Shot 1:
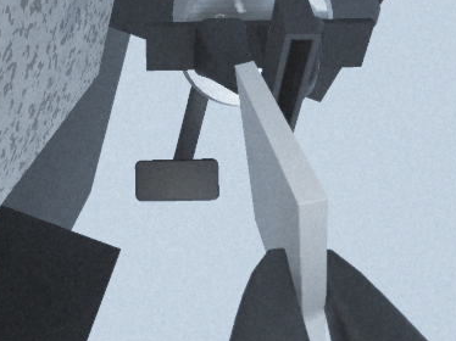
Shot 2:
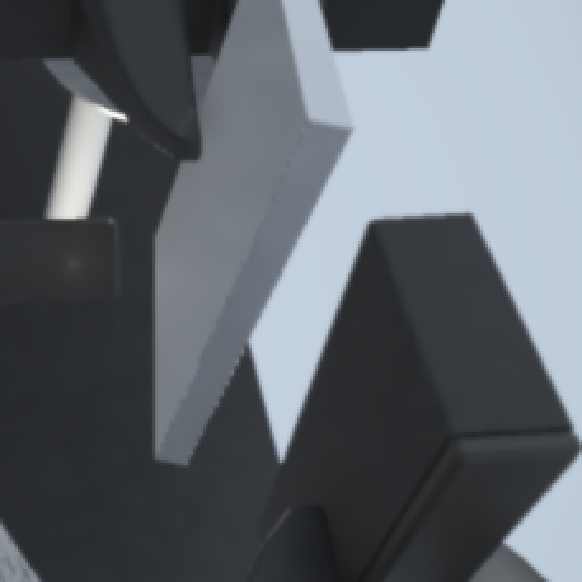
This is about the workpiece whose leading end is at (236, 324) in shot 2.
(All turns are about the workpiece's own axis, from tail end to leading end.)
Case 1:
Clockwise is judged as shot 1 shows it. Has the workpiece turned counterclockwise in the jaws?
Yes
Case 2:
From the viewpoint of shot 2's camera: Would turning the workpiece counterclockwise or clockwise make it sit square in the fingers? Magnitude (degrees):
12.3 degrees counterclockwise
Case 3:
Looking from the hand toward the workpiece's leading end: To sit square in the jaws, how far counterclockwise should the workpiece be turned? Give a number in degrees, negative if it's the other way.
-12.3
